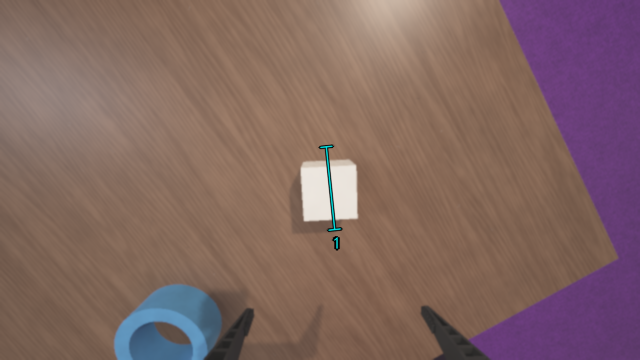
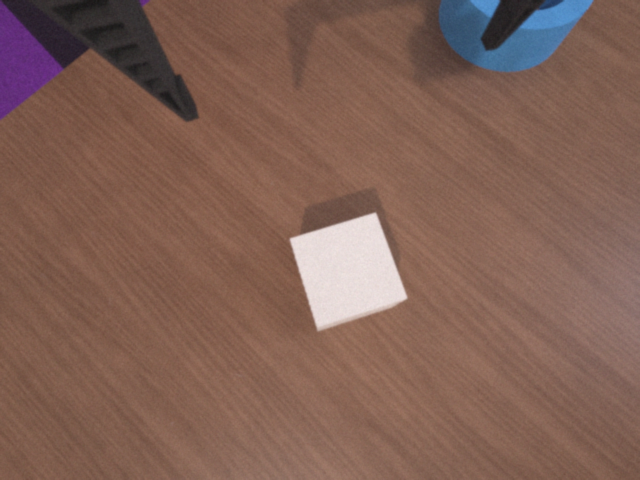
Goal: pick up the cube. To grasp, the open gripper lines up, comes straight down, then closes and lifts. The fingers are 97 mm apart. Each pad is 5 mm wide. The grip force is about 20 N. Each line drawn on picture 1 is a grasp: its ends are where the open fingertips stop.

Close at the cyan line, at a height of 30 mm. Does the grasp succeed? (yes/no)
yes
